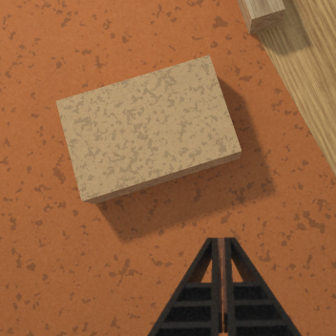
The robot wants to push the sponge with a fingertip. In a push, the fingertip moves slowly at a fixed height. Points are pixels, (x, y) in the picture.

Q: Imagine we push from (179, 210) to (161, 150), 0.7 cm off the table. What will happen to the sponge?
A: It slides along with almost no turn.
